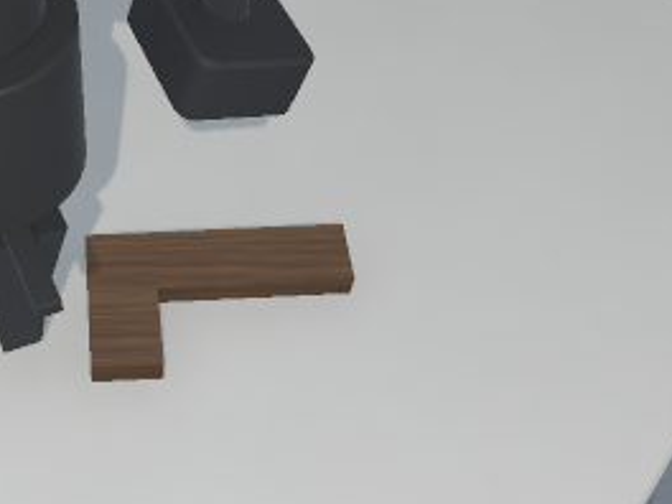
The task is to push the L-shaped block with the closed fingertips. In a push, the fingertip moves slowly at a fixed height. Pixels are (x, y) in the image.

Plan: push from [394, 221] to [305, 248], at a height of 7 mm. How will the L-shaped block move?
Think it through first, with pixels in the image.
In the image, it goes mostly left.
The center of mass is at [195, 281].
The push's line passes through the center of mass.
Pushing left, through the center of mass, slides it with almost no turn.
Answer: It slides along with almost no turn.
